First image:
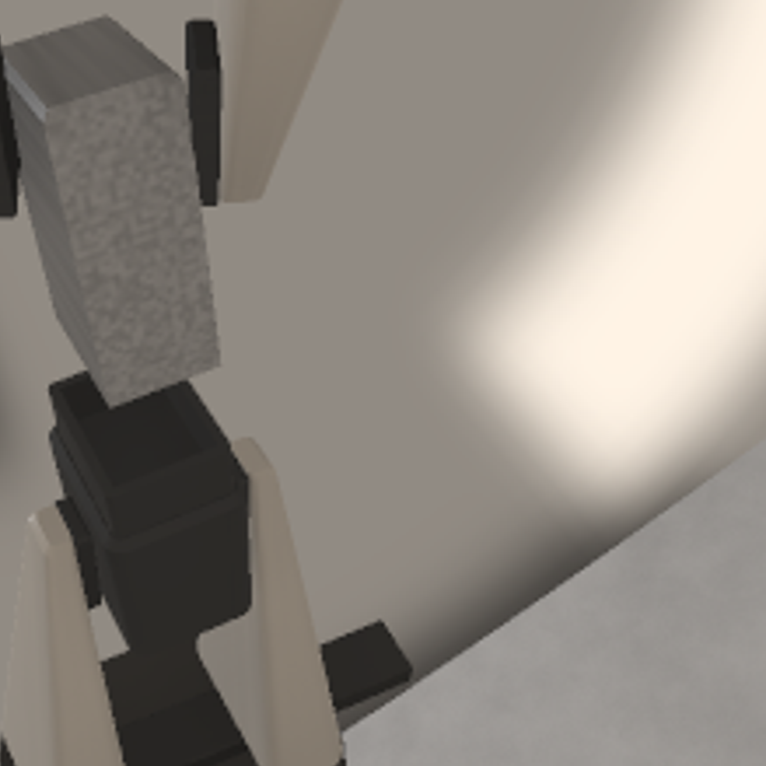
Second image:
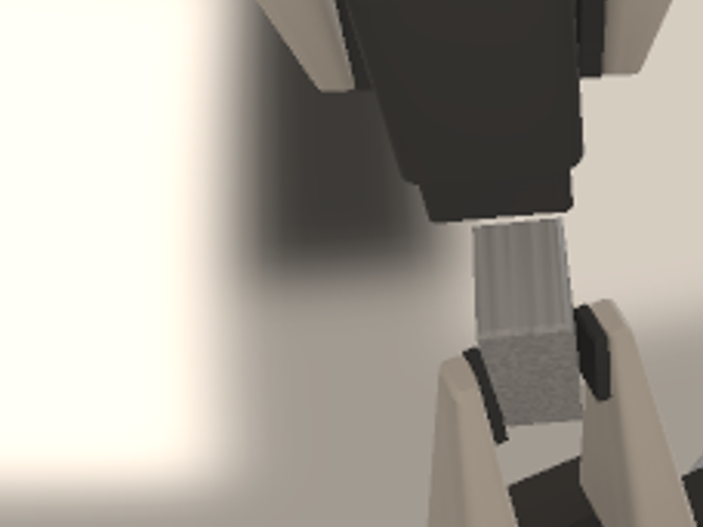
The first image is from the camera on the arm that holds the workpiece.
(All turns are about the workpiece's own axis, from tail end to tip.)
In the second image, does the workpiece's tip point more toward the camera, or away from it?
Toward
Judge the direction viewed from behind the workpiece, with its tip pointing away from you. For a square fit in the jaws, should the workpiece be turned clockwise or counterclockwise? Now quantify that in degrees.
21° clockwise
